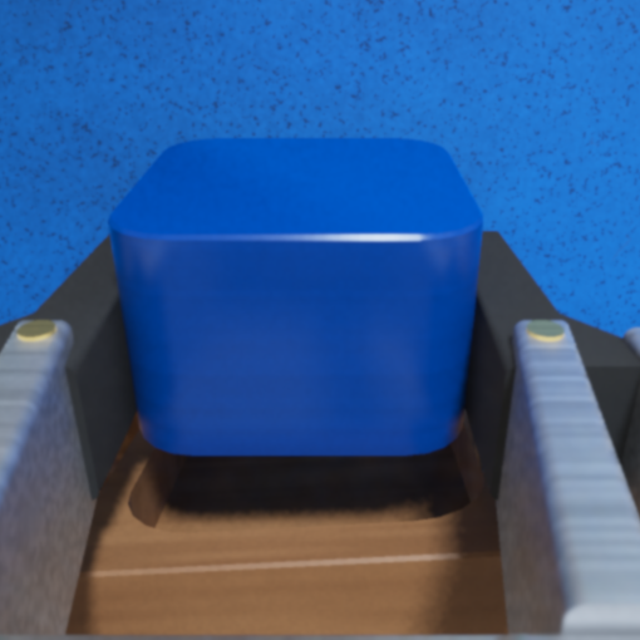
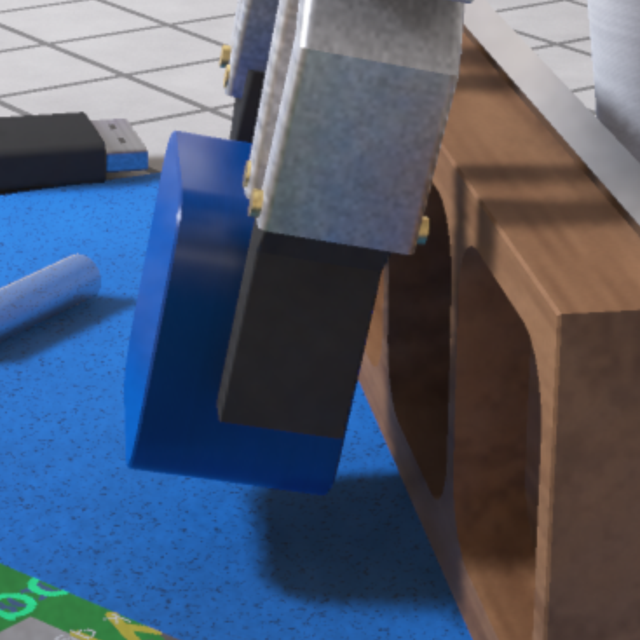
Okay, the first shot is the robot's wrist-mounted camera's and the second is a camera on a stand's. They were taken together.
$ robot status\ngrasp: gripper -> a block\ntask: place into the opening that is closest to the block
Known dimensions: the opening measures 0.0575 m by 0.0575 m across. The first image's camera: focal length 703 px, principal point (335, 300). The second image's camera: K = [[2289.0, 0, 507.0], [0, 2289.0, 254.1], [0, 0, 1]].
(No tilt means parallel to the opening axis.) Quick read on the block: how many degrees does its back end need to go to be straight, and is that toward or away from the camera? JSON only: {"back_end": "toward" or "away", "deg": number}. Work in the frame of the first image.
{"back_end": "away", "deg": 12}
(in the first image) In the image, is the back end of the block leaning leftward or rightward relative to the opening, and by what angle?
Rightward, 3°
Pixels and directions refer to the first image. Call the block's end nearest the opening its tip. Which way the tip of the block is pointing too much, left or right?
It points too much to the left.
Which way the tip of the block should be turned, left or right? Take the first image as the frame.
It should be turned to the right.
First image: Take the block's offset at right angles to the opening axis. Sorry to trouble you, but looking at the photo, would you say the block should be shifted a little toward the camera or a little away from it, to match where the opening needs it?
toward
